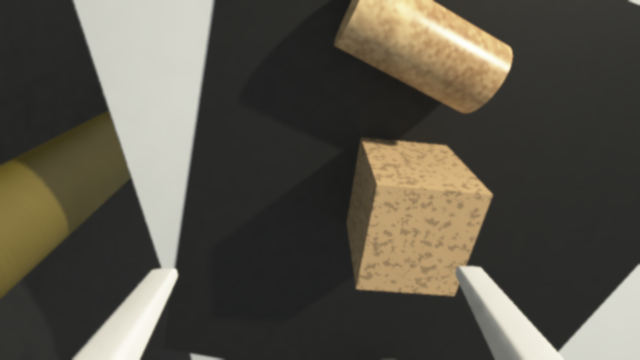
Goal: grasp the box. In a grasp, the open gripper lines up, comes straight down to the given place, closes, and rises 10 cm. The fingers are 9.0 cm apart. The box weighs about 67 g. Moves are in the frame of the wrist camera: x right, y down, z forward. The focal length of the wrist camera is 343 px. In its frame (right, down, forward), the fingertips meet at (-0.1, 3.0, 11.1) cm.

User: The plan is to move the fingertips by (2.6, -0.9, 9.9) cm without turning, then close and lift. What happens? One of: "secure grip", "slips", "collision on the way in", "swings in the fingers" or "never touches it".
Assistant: collision on the way in

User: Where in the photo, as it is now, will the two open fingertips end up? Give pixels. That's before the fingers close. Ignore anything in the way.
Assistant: (287, 213) and (434, 212)
